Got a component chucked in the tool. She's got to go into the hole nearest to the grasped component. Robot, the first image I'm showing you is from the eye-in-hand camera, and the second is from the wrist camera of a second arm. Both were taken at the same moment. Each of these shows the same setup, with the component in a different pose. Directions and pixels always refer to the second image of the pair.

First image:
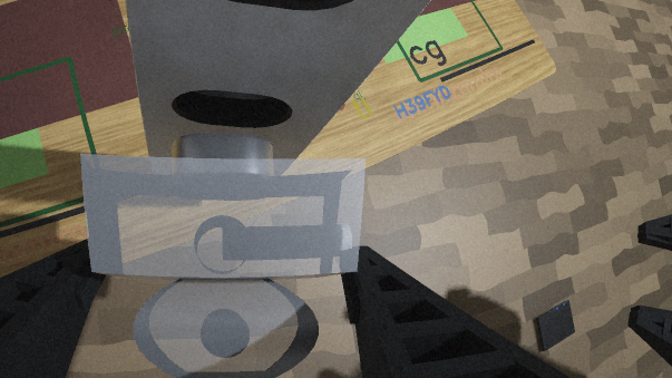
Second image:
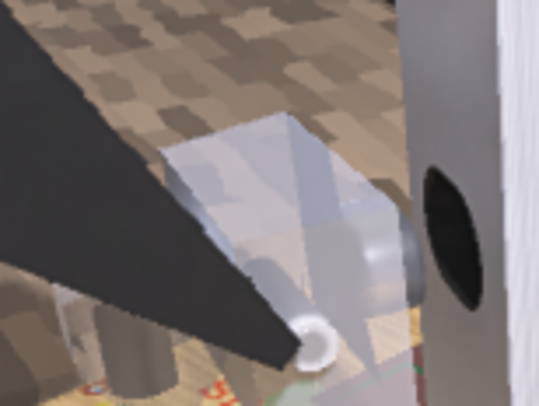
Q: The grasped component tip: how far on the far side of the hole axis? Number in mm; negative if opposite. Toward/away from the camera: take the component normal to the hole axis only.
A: +2

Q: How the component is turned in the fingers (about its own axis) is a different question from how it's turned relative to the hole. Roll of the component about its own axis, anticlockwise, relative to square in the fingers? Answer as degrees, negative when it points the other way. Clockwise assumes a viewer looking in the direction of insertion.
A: -9

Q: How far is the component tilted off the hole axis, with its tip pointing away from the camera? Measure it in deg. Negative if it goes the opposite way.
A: +3
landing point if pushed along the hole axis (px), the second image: [448, 242]

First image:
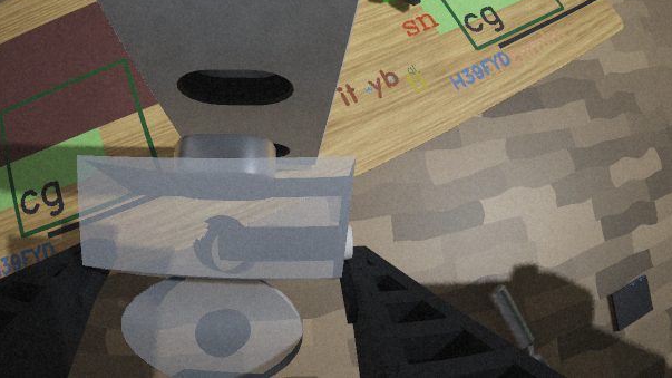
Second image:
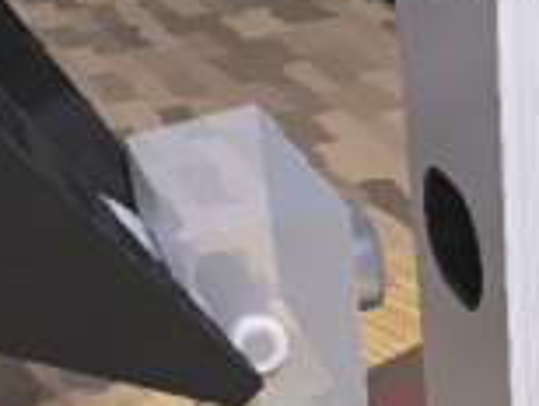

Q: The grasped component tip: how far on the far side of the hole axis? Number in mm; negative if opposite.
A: +1

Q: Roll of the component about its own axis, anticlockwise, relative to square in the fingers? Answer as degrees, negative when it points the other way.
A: +3

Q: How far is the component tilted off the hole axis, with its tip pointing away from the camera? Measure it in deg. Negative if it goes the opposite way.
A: +1
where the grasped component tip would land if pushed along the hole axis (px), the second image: [448, 234]

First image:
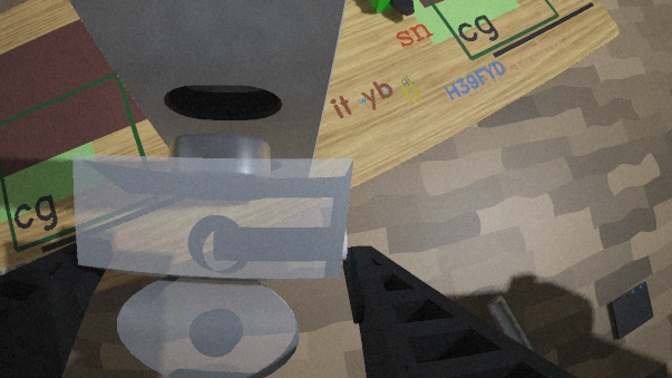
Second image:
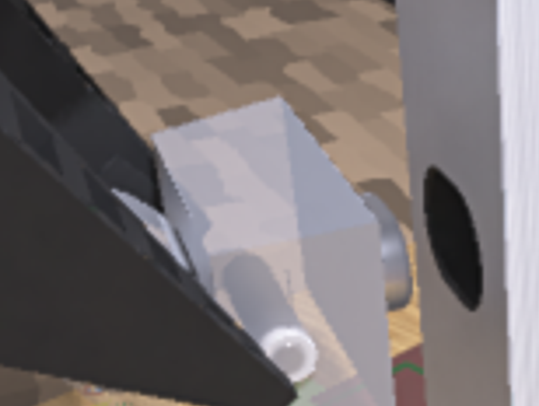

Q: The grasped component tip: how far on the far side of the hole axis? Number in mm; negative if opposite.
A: 0

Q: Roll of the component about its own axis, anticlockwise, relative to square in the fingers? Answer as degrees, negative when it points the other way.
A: 0

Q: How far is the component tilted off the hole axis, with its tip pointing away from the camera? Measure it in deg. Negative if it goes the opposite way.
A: 0
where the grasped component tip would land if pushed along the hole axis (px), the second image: [451, 238]
